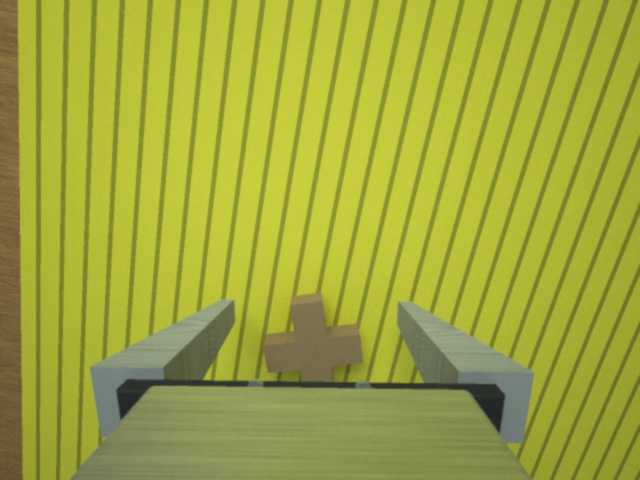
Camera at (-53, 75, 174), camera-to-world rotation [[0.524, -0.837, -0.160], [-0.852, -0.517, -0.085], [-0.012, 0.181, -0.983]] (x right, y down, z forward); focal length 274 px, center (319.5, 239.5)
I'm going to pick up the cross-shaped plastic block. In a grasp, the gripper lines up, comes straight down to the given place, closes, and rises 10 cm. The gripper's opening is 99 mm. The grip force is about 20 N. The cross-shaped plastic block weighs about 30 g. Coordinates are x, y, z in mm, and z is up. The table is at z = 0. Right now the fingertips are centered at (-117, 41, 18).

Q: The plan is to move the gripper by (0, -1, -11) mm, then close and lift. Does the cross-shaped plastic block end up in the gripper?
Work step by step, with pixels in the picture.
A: Open fingertips: (241, 303) and (393, 304)
Their height above the table: 7 mm
Way in: clear.
The fingers overlap it by 8 mm from their tips.
Width at the pads: 19 mm
Once gripped, the pads press on it head-on.
Weight: about 30 g
Center of mass: (313, 347), 31 mm horizontally from the middle of where it's gripped
The pads can hold that.
Answer: Yes
